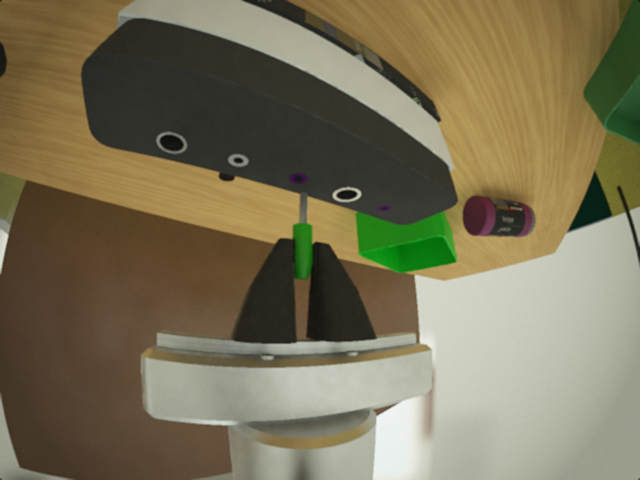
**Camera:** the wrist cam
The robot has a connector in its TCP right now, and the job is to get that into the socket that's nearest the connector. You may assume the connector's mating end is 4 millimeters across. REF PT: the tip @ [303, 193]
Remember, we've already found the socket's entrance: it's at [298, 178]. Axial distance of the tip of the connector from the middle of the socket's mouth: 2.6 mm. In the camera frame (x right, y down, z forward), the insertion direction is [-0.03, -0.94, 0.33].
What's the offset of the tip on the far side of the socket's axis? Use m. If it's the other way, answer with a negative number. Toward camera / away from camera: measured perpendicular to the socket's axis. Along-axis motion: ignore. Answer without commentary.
+0.010

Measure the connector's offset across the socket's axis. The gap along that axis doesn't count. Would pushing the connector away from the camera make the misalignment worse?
Yes

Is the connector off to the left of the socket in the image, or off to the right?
It's off to the right.

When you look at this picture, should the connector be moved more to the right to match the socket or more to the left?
left

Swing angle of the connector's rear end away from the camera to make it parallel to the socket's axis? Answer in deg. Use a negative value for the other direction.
-1

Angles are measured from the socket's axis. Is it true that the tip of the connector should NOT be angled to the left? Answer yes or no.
no
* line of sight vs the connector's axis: 61°
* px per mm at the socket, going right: 2.1
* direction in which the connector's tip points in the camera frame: [0.00, -0.95, 0.32]
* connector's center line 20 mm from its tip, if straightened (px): [303, 230]
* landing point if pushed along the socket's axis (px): [303, 188]
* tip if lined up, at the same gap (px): [298, 183]
